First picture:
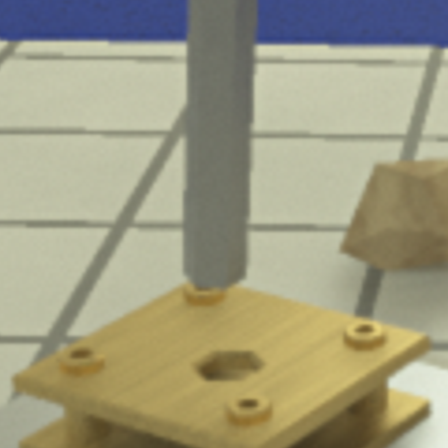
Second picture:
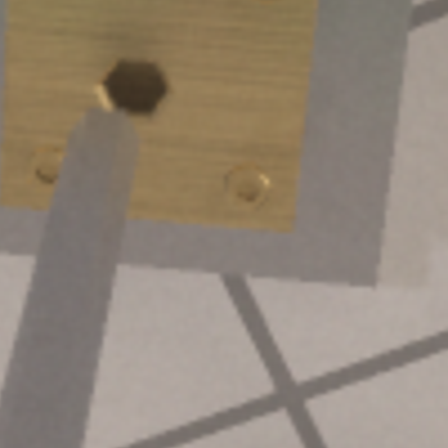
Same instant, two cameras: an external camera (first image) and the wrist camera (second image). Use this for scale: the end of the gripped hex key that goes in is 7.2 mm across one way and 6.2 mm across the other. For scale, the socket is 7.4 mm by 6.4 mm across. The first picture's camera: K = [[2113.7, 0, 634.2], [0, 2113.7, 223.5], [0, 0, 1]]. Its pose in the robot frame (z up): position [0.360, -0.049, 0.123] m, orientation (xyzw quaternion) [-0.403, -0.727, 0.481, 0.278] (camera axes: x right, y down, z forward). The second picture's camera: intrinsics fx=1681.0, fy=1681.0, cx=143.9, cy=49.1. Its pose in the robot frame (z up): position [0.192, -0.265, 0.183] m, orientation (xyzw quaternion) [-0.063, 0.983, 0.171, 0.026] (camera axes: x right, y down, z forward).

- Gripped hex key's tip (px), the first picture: (214, 277)
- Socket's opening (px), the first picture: (228, 364)
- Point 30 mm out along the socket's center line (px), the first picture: (213, 117)
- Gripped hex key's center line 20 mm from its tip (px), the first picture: (219, 113)
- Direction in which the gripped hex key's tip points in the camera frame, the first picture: [-0.12, 0.89, 0.44]
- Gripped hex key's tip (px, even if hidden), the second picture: (105, 134)
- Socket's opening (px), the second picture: (134, 90)
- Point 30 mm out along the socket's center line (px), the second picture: (109, 208)
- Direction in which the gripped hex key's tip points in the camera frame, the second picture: [0.09, -0.44, 0.89]
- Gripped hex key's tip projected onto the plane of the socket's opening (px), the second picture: (116, 92)
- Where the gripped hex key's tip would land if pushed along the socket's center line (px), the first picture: (220, 372)

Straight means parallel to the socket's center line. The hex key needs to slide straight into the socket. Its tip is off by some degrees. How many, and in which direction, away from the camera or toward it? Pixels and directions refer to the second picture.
7 degrees, toward the camera.

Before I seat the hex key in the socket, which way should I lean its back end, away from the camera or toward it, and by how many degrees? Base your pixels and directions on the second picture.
Toward the camera, by 7 degrees.

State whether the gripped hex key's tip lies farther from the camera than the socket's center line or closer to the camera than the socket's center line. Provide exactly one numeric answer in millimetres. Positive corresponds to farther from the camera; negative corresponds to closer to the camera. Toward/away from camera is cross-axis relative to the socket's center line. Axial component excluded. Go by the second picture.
0.7

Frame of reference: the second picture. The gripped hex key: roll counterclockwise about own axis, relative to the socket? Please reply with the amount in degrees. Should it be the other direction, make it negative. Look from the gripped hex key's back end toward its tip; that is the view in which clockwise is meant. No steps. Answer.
0
